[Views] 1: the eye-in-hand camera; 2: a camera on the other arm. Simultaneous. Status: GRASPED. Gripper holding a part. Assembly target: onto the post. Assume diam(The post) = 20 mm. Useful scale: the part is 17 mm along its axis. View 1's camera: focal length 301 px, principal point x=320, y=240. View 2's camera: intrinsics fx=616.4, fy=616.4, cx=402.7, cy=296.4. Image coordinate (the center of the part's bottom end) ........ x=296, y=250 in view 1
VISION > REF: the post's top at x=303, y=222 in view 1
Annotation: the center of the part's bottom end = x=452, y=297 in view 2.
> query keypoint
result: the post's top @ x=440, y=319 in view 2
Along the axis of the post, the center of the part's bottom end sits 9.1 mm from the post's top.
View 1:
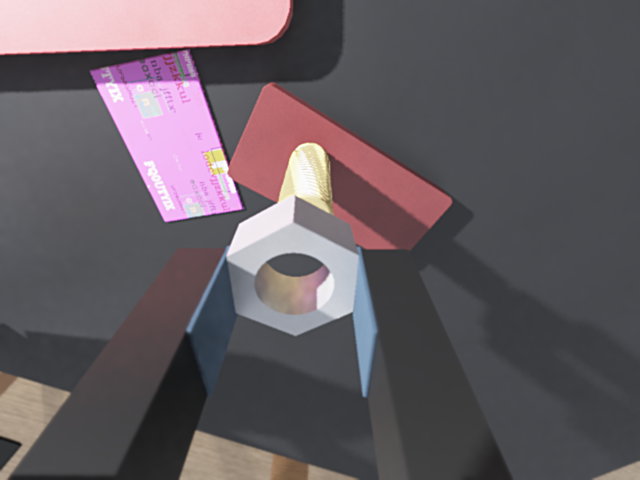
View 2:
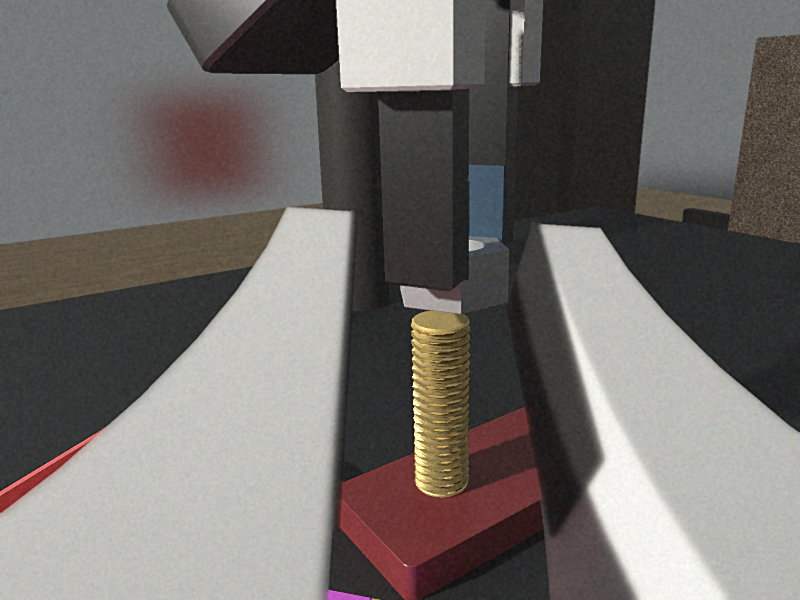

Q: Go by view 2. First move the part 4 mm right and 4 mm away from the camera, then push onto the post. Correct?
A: No. That move goes the wrong way. Tilt the part's tail end 3° toward the camera, pivoting on its leading end. Move the part 4 mm left and 4 mm away from the camera. Then slide it straight on.
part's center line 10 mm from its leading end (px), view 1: x=295, y=269
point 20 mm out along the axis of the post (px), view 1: x=300, y=257
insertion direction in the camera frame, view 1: [0.00, -0.52, 0.85]
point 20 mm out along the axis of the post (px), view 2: x=440, y=261
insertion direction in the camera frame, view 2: [0.03, 0.95, 0.32]
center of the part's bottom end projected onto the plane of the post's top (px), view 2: x=452, y=323
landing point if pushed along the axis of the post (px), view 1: x=297, y=235
